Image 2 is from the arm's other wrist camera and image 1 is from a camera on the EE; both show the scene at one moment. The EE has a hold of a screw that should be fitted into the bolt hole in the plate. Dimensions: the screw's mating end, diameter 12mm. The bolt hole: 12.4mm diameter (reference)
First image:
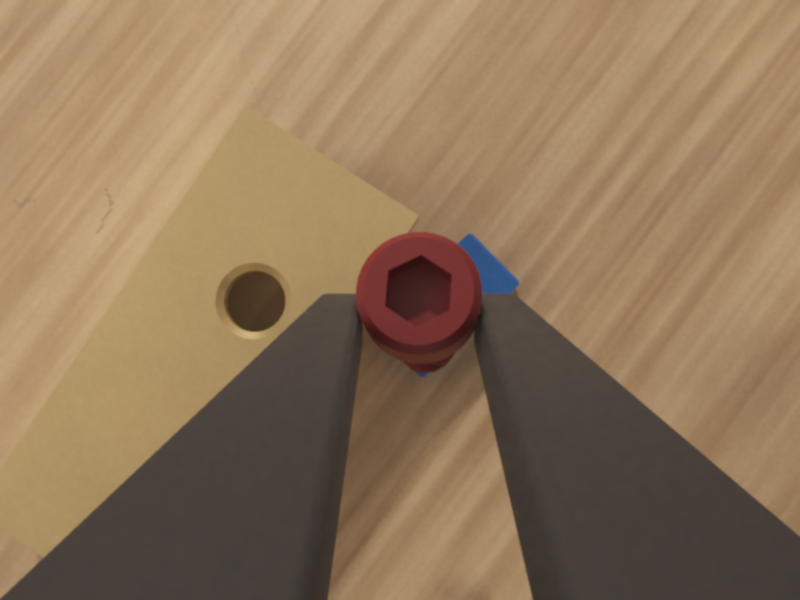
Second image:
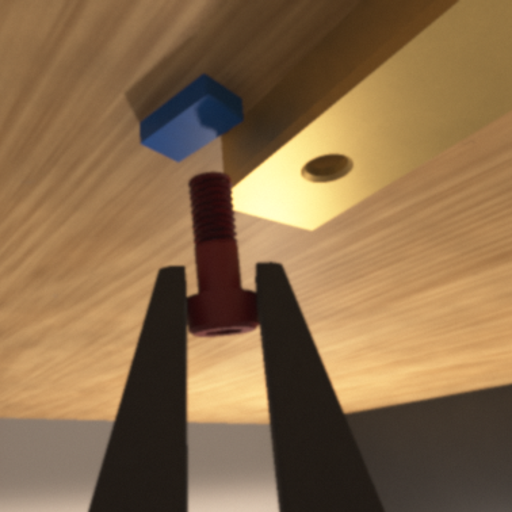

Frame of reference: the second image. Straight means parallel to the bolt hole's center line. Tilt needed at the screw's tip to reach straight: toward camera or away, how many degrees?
Away, 8°
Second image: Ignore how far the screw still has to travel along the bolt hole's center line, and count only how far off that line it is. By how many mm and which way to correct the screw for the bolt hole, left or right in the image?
32.6 mm right
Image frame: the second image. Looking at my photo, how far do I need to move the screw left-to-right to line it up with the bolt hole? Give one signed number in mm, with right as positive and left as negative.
+32.6 mm
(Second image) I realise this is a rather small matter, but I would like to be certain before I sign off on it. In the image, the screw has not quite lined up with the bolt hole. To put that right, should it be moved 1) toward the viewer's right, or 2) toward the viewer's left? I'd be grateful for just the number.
1
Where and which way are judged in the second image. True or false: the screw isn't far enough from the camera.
True
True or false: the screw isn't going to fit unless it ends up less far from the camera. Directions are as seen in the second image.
False
